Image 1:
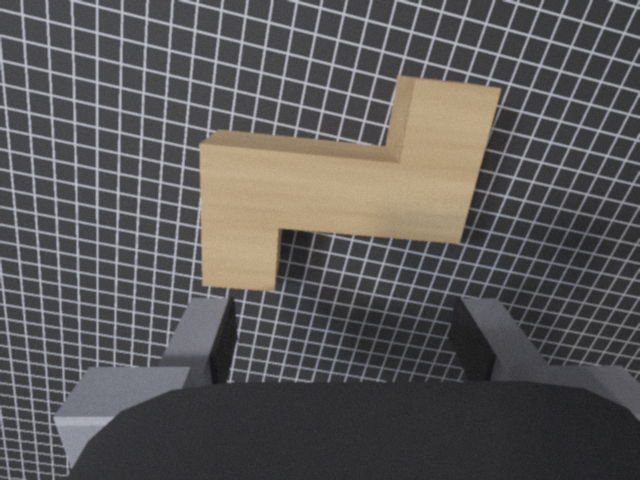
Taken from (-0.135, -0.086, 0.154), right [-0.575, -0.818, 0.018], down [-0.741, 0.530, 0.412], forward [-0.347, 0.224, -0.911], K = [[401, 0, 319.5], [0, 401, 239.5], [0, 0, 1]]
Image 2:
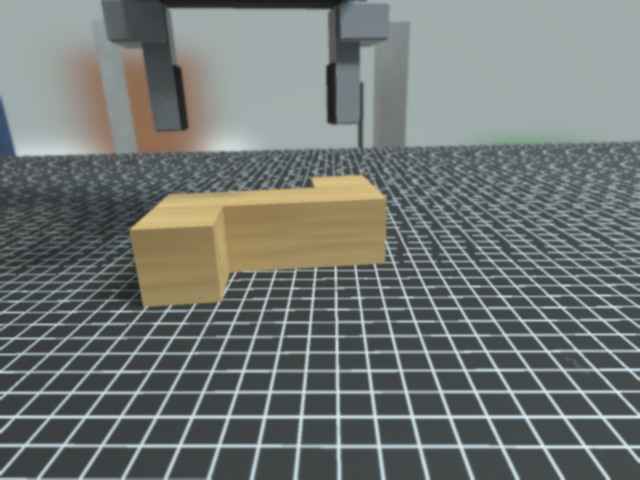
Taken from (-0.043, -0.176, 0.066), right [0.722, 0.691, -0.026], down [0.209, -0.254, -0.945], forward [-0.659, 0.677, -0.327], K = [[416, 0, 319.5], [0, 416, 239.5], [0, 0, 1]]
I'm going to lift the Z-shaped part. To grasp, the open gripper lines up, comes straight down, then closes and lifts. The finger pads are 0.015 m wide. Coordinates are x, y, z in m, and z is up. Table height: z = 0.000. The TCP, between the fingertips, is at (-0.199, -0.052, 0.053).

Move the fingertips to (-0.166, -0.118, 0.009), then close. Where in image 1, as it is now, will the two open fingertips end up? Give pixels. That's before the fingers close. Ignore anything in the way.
(347, 77) and (538, 79)

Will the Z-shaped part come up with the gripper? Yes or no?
Yes

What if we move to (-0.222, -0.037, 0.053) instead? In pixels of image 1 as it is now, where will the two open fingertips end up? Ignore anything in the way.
(248, 388) and (444, 387)

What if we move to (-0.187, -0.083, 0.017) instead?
(299, 193) and (479, 195)
